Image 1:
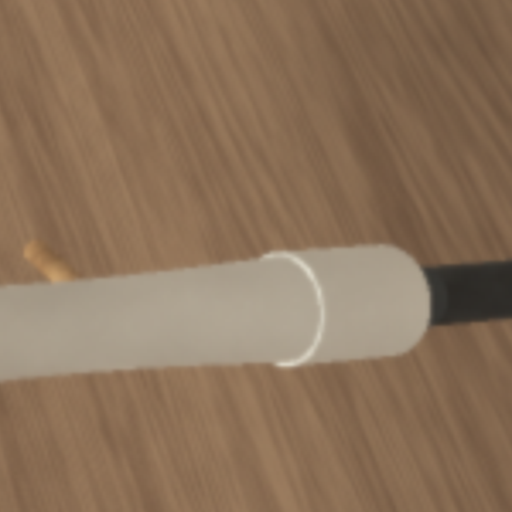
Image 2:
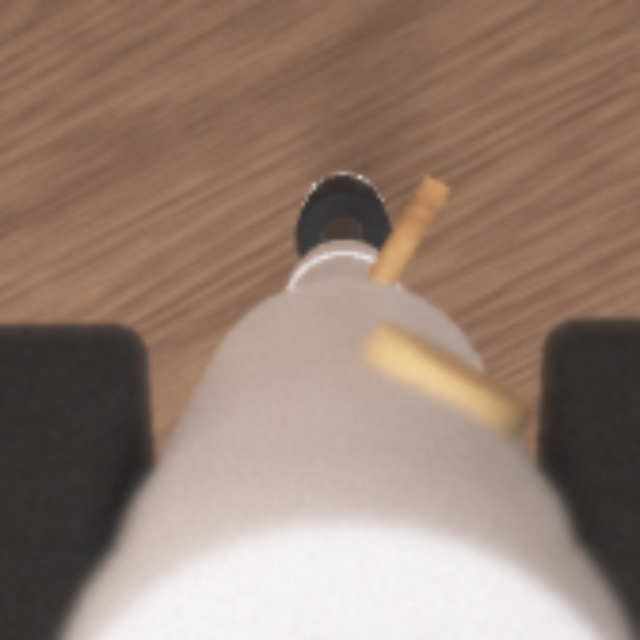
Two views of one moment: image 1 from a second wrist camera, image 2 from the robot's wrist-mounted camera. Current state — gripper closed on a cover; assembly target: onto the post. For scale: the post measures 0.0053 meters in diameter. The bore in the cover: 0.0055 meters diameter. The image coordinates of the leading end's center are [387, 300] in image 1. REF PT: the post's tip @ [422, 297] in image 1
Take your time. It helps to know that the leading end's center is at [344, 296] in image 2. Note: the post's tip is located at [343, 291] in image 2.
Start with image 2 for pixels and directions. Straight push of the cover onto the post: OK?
Yes. It's lined up and straight, so push it straight on.
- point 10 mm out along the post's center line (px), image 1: [330, 304]
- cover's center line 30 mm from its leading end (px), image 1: [90, 325]
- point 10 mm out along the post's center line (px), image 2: [344, 305]
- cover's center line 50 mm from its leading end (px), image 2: [344, 401]
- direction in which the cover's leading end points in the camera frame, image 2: [0.02, -0.15, 0.99]
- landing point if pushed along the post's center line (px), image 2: [343, 291]
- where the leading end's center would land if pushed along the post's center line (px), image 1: [422, 297]
